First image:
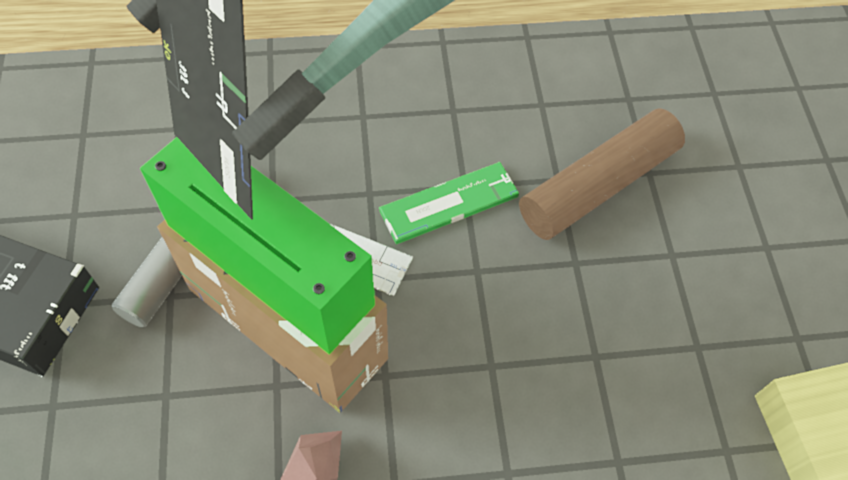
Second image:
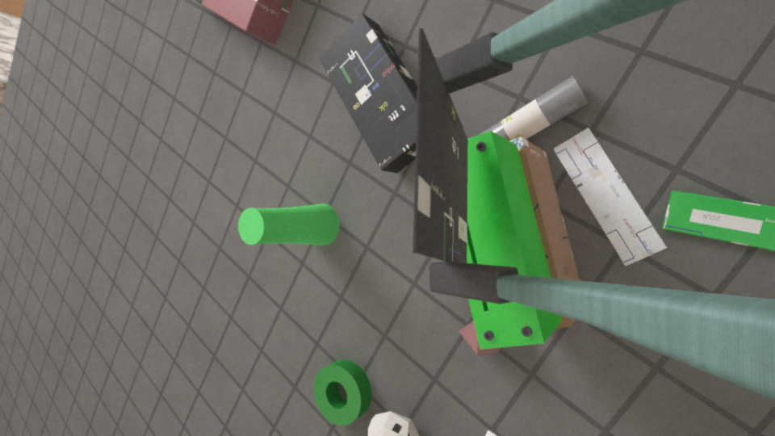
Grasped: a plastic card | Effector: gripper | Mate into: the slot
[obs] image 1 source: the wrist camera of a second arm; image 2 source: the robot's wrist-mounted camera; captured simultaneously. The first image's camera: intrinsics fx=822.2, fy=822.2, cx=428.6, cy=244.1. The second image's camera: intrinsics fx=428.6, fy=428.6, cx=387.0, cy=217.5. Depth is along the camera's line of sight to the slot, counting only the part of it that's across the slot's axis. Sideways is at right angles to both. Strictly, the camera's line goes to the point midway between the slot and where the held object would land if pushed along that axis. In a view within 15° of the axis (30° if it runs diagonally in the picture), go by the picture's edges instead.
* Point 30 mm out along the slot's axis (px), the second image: (443, 254)
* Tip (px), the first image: (212, 175)
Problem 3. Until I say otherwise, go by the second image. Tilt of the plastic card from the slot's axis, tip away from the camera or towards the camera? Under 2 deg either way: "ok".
Away
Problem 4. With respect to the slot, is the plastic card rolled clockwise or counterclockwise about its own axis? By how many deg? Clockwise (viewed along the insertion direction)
Clockwise, 12 deg
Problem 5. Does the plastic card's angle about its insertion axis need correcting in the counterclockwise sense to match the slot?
Yes.
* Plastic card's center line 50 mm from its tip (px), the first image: (201, 58)
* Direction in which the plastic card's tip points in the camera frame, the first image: [-0.12, 0.68, 0.72]
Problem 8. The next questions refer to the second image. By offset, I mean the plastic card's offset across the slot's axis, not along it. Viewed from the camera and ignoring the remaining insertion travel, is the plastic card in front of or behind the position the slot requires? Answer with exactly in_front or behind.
in_front
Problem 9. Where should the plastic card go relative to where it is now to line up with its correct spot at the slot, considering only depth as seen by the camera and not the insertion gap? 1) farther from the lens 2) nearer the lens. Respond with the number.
1
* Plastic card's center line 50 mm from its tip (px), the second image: (445, 173)
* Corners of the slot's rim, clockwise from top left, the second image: (455, 190), (459, 188), (488, 310), (484, 310)
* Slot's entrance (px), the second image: (471, 248)
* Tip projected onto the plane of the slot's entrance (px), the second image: (473, 202)
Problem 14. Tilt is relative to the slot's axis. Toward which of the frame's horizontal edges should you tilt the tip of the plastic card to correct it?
Toward the top edge
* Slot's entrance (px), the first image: (243, 226)
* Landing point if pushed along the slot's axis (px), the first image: (216, 187)
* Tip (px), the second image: (466, 202)
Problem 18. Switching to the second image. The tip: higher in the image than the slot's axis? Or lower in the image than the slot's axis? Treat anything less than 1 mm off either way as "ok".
Higher
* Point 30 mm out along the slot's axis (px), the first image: (228, 181)
